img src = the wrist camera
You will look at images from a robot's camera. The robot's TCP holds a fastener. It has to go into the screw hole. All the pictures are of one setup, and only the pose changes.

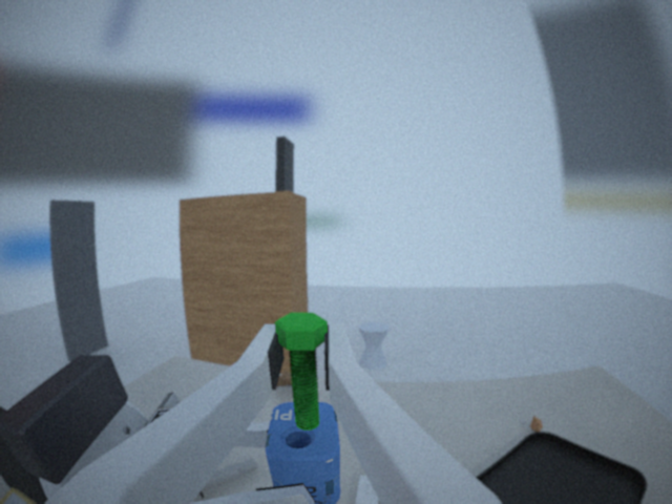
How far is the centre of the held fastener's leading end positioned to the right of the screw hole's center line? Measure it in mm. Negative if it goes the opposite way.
4
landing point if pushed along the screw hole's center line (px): (308, 436)

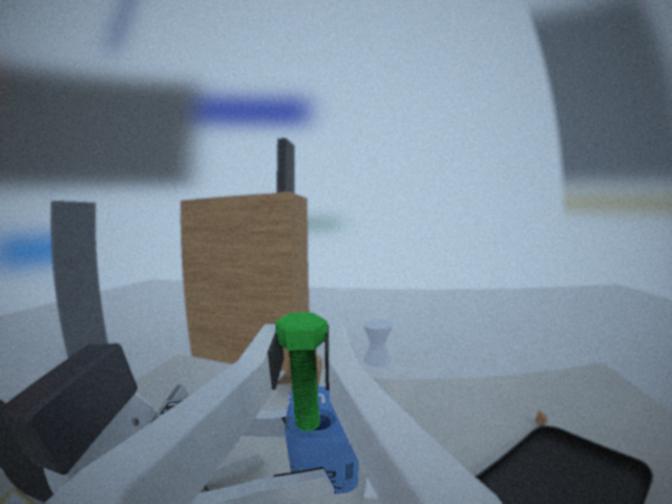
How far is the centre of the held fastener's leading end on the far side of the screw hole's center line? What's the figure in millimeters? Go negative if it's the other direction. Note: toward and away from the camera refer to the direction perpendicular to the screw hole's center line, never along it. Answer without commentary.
-2
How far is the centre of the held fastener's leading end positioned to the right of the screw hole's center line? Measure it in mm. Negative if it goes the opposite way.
-3
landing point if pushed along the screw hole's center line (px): (307, 424)

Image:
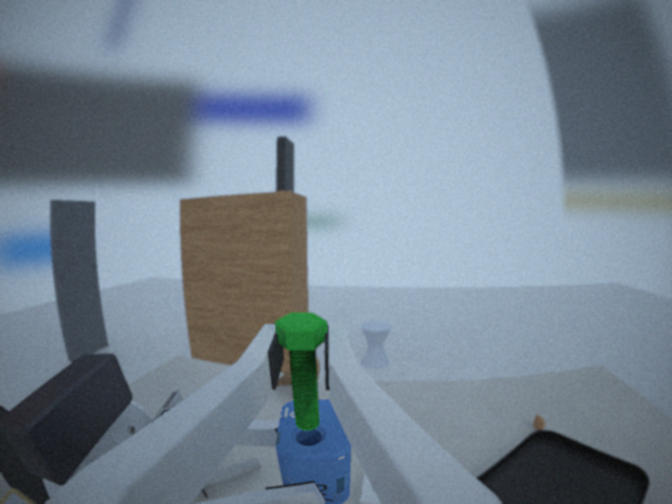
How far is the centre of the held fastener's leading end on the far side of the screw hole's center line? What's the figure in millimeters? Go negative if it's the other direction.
0
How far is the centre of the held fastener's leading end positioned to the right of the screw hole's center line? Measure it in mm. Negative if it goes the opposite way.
0
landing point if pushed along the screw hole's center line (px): (308, 434)

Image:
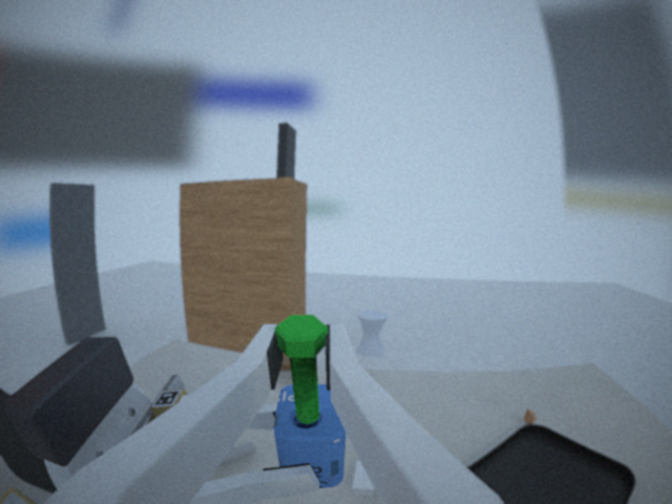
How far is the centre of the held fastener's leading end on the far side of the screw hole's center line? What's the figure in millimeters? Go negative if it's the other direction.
-1
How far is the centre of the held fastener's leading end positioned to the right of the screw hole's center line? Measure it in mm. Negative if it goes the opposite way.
1
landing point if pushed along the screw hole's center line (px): (308, 420)

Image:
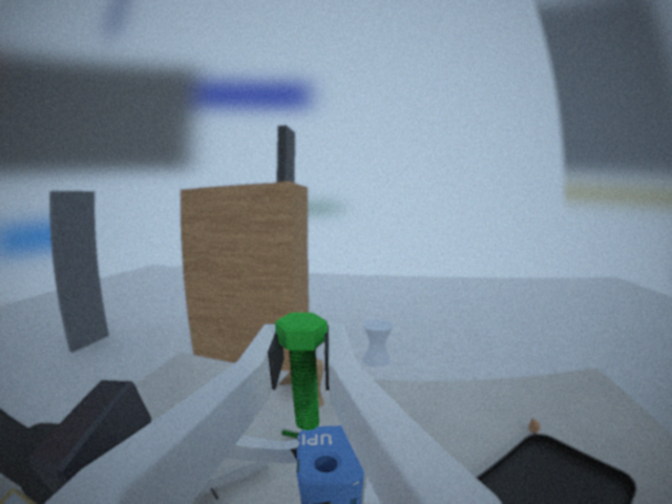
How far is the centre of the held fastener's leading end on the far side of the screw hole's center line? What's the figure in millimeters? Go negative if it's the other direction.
-1
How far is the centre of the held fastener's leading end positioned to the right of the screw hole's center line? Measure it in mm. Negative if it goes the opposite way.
-5
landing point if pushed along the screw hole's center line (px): (311, 464)

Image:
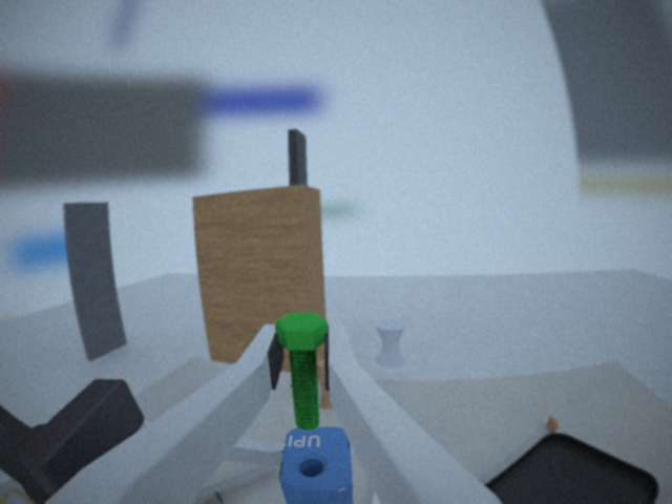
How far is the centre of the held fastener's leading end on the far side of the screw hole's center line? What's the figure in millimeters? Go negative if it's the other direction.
5
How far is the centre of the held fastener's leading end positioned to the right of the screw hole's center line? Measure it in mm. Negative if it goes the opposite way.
1
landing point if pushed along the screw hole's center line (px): (312, 454)

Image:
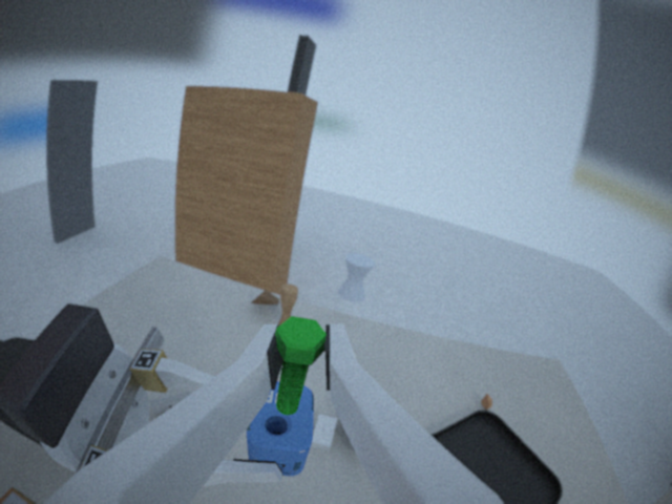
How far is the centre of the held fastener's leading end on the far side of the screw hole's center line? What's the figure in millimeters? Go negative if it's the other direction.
2
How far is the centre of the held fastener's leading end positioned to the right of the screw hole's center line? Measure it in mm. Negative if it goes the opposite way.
3
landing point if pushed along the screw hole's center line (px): (284, 420)

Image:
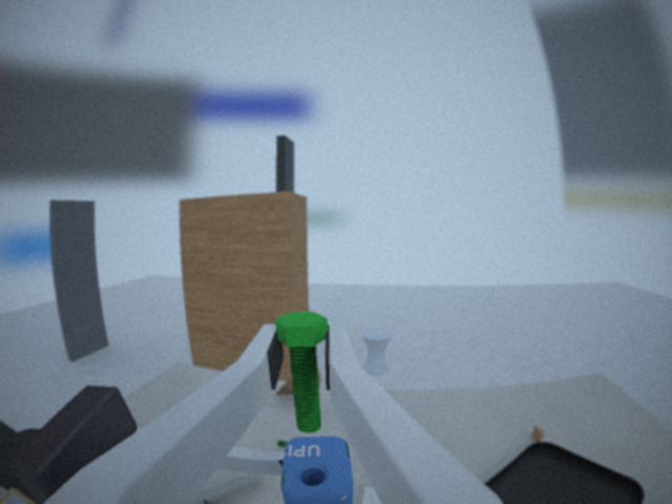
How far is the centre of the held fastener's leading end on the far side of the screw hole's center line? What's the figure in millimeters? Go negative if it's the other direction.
4
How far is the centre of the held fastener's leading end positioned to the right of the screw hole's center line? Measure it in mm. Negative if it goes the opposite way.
0
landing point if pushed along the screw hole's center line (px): (312, 466)
